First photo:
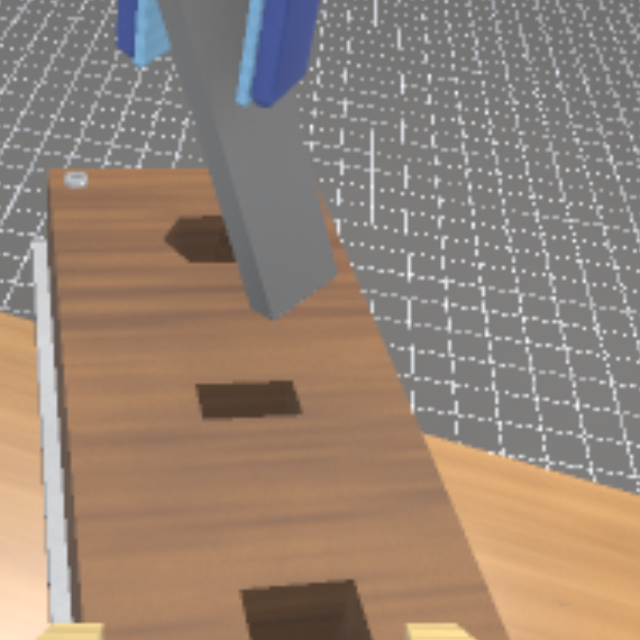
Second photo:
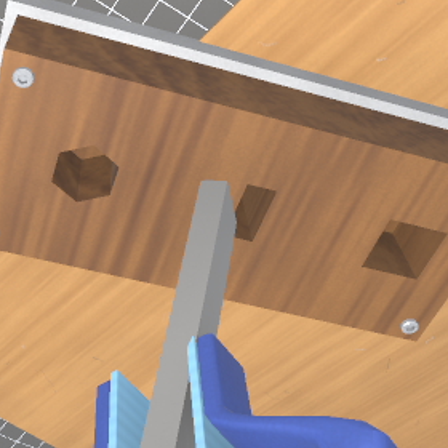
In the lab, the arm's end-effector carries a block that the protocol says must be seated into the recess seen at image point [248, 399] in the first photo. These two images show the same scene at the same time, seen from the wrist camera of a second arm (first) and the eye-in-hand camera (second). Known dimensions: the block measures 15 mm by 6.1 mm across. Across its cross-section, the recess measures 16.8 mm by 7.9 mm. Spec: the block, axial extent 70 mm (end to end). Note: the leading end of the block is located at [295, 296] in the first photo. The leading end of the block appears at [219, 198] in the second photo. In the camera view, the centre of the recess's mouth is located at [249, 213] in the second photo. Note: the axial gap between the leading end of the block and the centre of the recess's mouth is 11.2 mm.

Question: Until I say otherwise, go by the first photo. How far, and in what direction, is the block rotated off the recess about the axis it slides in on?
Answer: 29 degrees counterclockwise
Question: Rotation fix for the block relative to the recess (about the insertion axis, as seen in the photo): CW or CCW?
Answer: CW
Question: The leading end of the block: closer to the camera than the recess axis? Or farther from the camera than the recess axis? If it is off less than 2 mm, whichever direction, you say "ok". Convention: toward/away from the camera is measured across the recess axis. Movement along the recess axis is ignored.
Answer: farther
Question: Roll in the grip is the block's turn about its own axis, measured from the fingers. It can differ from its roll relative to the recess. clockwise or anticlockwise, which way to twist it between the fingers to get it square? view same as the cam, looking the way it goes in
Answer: anticlockwise
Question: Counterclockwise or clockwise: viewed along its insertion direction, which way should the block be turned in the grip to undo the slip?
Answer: It should be turned counterclockwise in the grip.
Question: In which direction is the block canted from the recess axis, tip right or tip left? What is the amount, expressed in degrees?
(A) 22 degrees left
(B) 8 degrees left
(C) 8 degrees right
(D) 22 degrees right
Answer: D
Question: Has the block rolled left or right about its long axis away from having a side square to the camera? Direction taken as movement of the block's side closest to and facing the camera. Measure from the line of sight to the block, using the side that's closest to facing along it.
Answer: right
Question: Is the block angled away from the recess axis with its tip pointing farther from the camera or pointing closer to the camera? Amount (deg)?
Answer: 1 degree closer
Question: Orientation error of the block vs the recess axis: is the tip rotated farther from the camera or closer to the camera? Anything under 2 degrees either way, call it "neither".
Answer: neither
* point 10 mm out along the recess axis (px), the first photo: [257, 355]
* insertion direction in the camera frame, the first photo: [-0.12, 0.79, 0.60]
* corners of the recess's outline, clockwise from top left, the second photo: [247, 184], [276, 191], [252, 241], [224, 235]
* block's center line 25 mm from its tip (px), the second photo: [201, 290]
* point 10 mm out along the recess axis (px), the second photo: [256, 237]
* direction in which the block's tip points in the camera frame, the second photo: [0.24, -0.74, 0.63]
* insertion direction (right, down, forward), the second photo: [0.01, -0.53, 0.85]
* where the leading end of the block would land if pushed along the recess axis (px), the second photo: [214, 172]
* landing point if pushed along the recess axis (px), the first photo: [285, 344]
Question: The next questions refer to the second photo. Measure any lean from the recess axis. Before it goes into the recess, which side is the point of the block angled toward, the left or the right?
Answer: It's angled toward the right.
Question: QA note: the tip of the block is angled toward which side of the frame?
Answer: Right
